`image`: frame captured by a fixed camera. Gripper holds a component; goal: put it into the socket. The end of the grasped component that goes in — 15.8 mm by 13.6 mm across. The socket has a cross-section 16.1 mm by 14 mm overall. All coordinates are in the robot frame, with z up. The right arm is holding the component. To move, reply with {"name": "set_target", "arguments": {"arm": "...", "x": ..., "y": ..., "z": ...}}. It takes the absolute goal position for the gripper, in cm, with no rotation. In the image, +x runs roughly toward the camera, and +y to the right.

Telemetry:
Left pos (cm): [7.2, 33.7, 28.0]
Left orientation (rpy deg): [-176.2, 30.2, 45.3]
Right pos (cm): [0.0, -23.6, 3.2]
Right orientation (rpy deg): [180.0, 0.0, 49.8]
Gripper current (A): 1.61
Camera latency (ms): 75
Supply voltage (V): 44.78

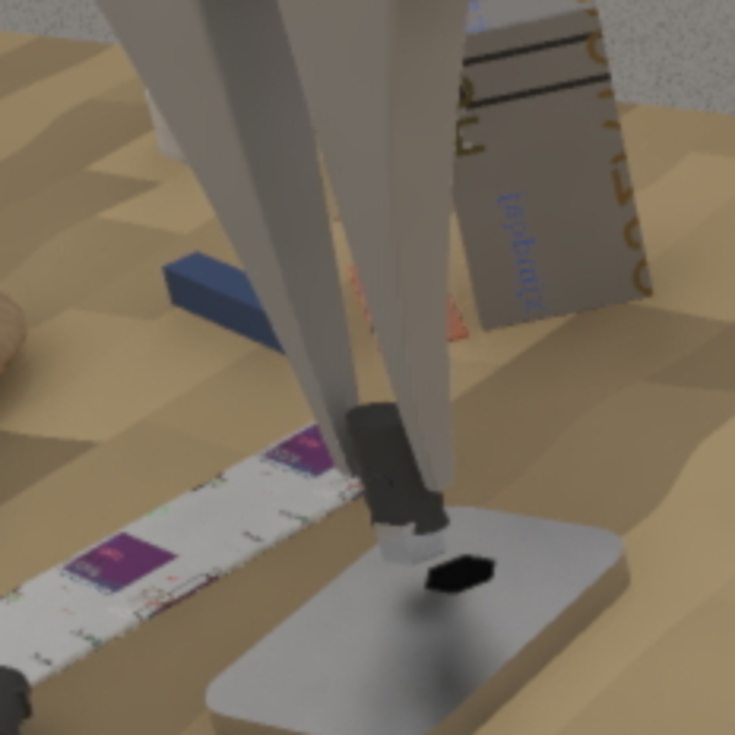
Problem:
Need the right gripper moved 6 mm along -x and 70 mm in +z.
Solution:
{"name": "set_target", "arguments": {"arm": "right", "x": -0.6, "y": -23.6, "z": 10.2}}
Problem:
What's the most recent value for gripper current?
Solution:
1.61 A
